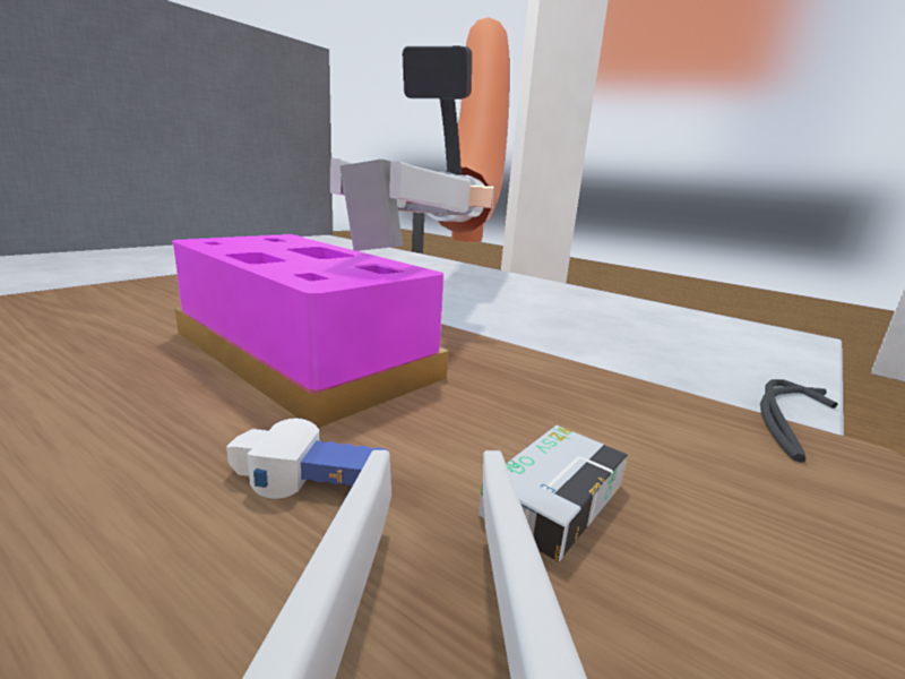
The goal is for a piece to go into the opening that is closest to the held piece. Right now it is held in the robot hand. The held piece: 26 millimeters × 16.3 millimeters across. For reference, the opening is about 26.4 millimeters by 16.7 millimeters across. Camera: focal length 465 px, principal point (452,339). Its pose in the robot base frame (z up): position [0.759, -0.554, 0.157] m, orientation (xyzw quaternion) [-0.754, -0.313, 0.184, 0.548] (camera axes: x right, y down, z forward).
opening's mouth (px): (378,268)
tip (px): (378,248)
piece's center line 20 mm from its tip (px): (373,212)
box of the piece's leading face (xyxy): [351, 245, 404, 251]
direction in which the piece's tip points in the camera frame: [0.11, 0.97, 0.24]
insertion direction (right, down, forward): [-0.07, 0.94, 0.33]
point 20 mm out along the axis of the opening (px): (378,233)

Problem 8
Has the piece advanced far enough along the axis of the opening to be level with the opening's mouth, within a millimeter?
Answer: no
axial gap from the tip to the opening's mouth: 11.6 mm
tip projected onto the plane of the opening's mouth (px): (378,268)

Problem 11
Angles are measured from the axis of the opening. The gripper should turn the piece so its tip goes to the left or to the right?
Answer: So the tip goes to the left.

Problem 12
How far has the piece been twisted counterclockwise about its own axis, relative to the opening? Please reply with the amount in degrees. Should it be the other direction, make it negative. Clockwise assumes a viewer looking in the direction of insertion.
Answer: 28

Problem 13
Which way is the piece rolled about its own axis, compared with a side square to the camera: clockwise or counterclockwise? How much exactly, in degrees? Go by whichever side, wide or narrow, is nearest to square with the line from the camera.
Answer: 23° clockwise

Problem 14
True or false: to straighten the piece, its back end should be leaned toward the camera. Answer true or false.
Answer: true

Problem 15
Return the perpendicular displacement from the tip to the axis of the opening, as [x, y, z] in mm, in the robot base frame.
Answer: [0.1, 0.1, 0.0]

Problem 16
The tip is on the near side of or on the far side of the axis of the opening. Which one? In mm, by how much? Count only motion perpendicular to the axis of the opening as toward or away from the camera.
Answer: Can't tell exactly from this view: somewhere between 11.0 mm to the near side and 3.0 mm to the far side. A closer look or another angle would help.

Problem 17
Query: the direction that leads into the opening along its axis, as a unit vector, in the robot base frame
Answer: [0.00, 0.00, -1.00]

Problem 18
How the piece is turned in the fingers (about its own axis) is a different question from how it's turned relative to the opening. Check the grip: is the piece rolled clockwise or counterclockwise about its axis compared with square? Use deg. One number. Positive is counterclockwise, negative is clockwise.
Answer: 0
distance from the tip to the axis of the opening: 0.2 mm
